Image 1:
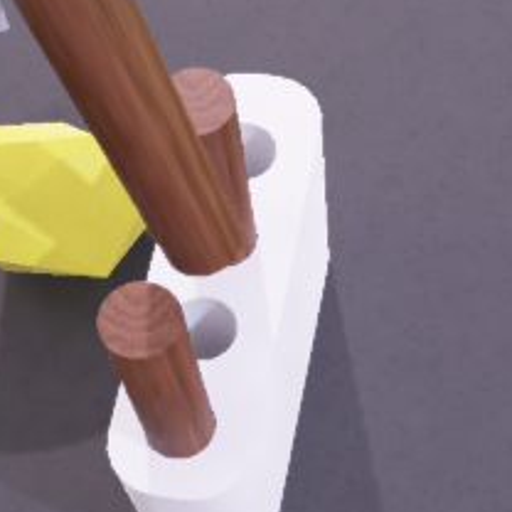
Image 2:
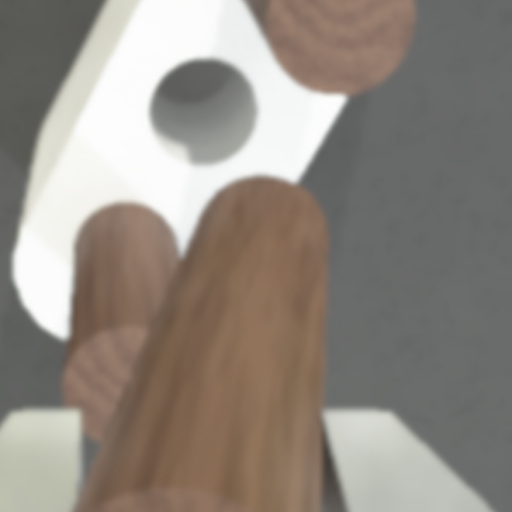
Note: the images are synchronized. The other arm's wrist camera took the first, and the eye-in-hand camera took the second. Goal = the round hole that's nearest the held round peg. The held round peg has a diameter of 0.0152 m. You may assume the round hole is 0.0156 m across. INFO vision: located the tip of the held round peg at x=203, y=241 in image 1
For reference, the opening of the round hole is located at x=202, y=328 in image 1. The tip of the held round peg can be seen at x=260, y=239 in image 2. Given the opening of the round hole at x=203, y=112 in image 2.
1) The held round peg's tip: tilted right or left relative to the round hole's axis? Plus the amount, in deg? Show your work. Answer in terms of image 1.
Tip at x=203, y=241
50 mm back along its center line: x=110, y=66
If it were straight, that would be at x=162, y=71
The difference has a component of 49.3 px left
At about 6.72 px/mm, that's 49.3 / 6.72 = 7.3 mm
Its rear end leans asin(7.3 / 50) = 8° that way, so its tip points right
So: 8° right
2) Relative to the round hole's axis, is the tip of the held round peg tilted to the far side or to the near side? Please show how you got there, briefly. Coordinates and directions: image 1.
Tip at x=203, y=241
50 mm back along its center line: x=110, y=66
If it were straight, that would be at x=162, y=71
The difference has a component of 19.4 px to the far side
At about 5.52 px/mm, that's 19.4 / 5.52 = 3.5 mm
Its rear end leans asin(3.5 / 50) = 4° that way, so its tip points to the near side
So: near side
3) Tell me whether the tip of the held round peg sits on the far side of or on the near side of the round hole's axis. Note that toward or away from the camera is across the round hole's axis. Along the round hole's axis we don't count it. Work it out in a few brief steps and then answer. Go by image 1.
Image 1: tip at x=203, y=241, round hole at x=202, y=328
Image 2: tip at x=260, y=239, round hole at x=203, y=112
Let g be the gap along the axis, d the offset away from image 1's camera, and s the offset to the right in image 1
s ≈ 4.5 mm
In image 1 it looks 15.5 mm out along the axis: 0.45 g + 0.89 d - 0.02 s = 15.5
In image 2 it looks 15.5 mm out along the axis: 0.23 g - 0.93 d + 0.31 s = 15.5
Solving: g = 43.4 mm, d = -4.4 mm
So: near side
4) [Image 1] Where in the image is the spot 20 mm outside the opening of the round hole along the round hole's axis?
x=190, y=285
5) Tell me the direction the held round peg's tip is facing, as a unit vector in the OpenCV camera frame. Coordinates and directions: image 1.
[0.17, 0.37, 0.91]
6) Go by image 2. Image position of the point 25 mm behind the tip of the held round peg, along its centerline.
x=248, y=296
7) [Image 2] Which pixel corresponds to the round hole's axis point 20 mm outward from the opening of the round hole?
x=211, y=147
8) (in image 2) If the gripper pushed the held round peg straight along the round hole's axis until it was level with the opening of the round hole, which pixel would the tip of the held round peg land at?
x=232, y=147
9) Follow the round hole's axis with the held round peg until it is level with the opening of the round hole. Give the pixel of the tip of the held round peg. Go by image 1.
x=227, y=342
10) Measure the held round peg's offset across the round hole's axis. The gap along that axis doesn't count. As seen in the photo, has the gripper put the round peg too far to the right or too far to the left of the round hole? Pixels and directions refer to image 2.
It has put it too far to the right.
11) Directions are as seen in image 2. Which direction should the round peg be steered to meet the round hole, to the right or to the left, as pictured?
It should be steered to the left.
